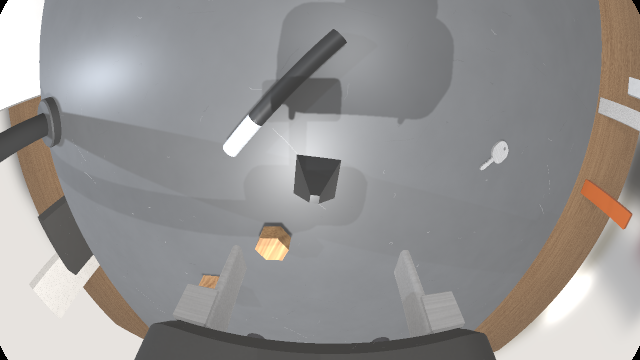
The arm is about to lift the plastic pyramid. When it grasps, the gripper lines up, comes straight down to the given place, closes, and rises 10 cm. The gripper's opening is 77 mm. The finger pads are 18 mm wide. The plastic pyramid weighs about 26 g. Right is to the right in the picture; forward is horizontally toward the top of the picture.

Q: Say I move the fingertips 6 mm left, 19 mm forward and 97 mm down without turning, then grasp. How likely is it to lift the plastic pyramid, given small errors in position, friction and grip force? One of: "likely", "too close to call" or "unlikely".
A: unlikely

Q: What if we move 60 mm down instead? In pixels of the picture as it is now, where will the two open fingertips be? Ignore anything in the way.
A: (268, 197) and (375, 200)

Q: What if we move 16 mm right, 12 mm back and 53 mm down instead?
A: (290, 216) and (396, 218)

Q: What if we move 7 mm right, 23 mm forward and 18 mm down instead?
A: (259, 200) and (409, 203)

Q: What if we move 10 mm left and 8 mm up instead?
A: (221, 266) and (380, 275)
